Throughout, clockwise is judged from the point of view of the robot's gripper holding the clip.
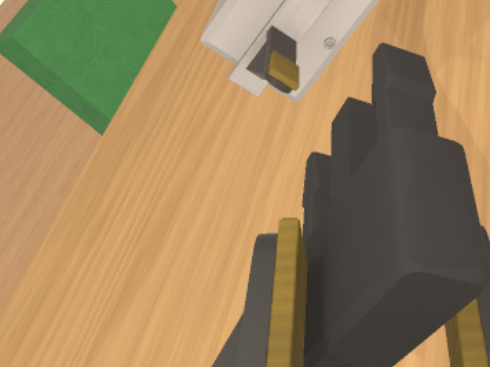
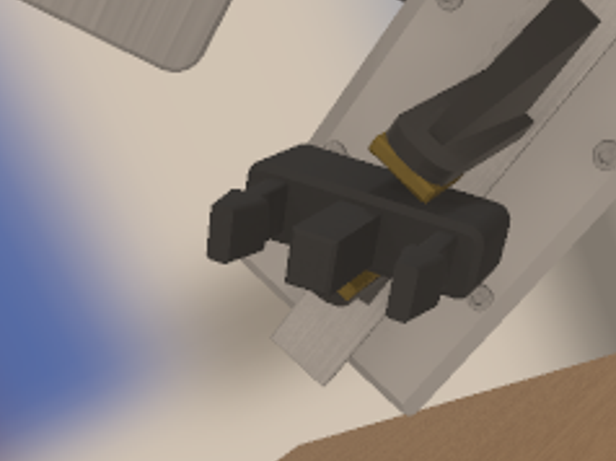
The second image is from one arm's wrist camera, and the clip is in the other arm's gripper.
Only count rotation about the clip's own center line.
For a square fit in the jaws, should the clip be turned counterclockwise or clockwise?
Counterclockwise
